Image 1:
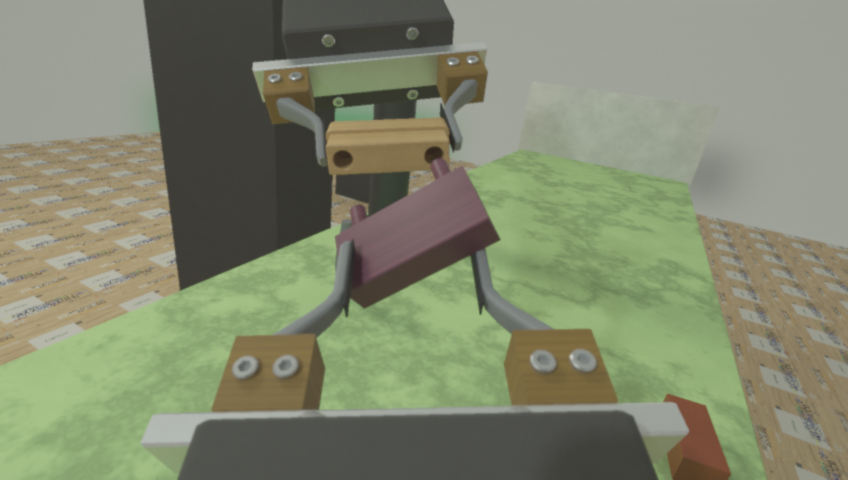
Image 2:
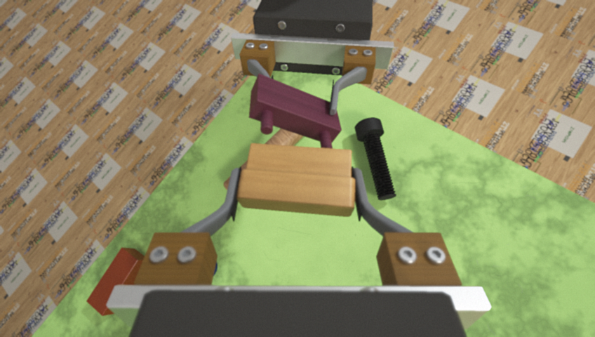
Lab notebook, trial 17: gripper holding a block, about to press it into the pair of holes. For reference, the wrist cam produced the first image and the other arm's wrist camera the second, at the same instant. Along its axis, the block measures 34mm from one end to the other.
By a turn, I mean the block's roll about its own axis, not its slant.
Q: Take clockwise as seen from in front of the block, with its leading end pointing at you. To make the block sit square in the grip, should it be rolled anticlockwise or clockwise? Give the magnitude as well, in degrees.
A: 27° anticlockwise

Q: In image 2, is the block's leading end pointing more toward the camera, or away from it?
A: toward

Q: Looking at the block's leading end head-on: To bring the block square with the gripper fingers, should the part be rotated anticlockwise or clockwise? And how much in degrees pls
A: 27° anticlockwise

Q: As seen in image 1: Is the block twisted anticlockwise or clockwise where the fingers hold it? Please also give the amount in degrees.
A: 27° anticlockwise
